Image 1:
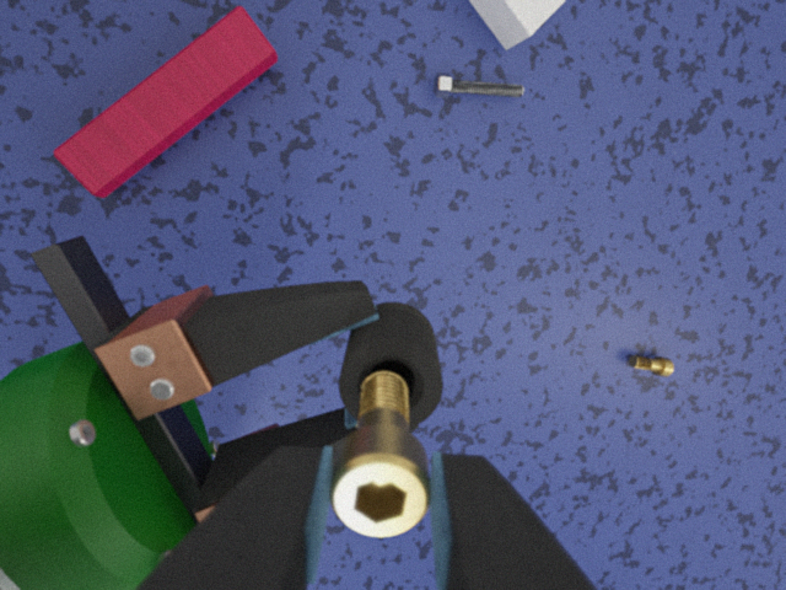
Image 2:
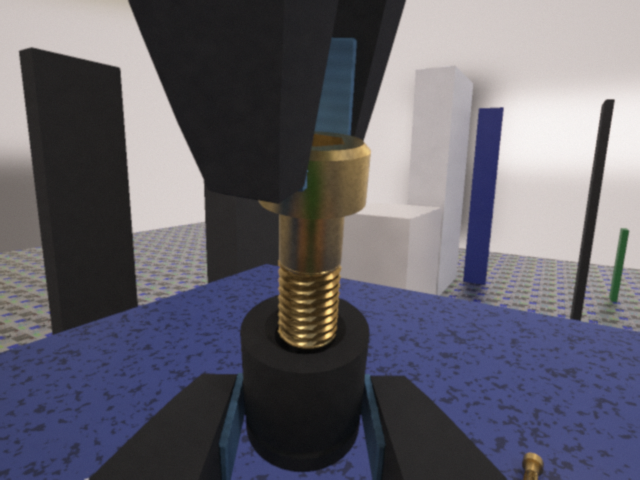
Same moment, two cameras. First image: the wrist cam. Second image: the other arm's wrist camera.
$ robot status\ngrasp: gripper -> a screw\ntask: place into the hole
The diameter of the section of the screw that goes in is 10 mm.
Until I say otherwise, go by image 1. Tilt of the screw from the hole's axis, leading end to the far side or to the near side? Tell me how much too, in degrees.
0°

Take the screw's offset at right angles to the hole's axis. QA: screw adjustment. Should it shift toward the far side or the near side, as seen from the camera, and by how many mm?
Near side, 1.0 mm
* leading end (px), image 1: (384, 390)
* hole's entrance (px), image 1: (390, 386)
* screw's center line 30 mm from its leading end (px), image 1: (380, 491)
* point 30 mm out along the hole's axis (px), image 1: (387, 484)
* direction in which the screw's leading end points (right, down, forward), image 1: [0.00, -0.33, 0.94]
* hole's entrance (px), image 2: (305, 326)
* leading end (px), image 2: (307, 331)
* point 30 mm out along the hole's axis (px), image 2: (309, 154)
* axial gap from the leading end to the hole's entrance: 0.2 mm
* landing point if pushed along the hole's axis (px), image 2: (307, 332)
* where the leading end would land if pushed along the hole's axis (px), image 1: (384, 390)

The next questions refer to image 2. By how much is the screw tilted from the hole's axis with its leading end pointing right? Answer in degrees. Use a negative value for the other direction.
0
